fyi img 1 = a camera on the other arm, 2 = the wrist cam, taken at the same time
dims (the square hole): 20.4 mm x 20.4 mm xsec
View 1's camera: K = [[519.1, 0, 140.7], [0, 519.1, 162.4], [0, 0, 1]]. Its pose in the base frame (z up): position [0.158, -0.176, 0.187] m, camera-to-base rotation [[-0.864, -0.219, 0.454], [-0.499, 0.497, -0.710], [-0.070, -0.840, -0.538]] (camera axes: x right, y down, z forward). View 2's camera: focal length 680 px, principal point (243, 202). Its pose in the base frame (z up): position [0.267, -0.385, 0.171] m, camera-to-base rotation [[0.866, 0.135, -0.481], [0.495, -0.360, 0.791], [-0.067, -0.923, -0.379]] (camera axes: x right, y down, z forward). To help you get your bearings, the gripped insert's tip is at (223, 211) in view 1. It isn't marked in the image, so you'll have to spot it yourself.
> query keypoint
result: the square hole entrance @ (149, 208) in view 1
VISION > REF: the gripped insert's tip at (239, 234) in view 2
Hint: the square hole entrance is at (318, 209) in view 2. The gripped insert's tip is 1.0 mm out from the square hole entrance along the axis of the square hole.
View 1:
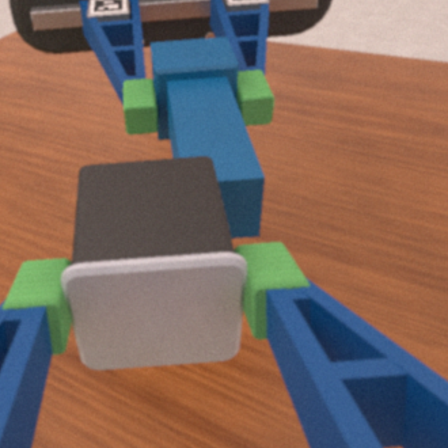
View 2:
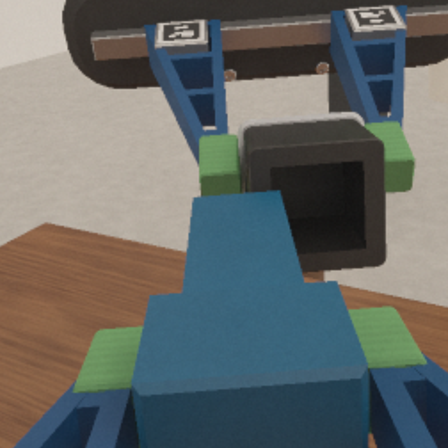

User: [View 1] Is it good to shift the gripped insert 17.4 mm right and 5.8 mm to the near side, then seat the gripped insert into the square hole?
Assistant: No. That move goes the wrong way. Tilt the gripped insert's tail end 4° to the near side, pivoting on its tip. Move the gripped insert 17.4 mm left and 5.8 mm to the near side. Then guide it straight in.
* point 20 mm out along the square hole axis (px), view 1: (144, 155)
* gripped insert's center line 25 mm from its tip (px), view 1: (208, 152)
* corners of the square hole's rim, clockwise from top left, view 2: (270, 167), (363, 160), (365, 249), (275, 256)
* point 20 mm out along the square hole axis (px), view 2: (333, 237)
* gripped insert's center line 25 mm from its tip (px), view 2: (243, 284)
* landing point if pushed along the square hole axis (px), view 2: (239, 232)
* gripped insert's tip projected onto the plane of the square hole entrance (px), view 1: (224, 214)
